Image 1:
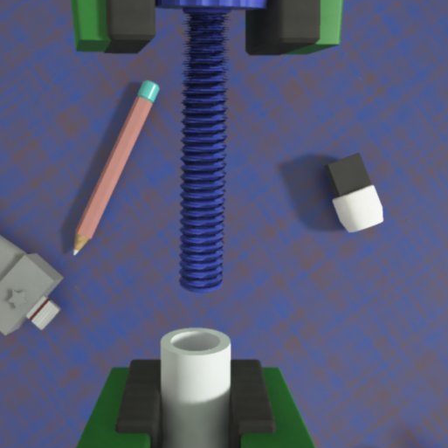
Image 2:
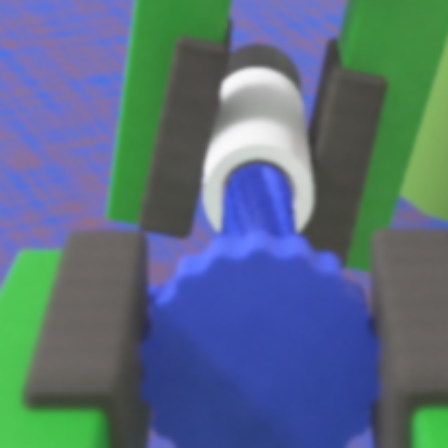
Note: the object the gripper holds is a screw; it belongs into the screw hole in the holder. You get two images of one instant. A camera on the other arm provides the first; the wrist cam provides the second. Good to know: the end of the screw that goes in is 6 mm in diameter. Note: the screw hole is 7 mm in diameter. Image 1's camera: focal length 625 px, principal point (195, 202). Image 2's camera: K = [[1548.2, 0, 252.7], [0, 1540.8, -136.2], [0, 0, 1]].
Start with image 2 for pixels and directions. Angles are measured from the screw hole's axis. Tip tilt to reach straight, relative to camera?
5° toward the camera.
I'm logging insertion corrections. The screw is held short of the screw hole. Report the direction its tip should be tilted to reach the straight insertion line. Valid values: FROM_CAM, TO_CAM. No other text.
TO_CAM
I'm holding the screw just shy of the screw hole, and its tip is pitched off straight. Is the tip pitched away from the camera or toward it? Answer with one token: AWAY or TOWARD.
AWAY
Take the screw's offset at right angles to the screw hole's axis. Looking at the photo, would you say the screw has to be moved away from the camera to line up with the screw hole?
Yes
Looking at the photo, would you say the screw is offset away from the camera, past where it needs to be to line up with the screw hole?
No
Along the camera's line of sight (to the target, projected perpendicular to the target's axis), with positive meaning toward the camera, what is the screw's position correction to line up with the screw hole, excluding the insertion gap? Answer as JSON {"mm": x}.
{"mm": -3.1}
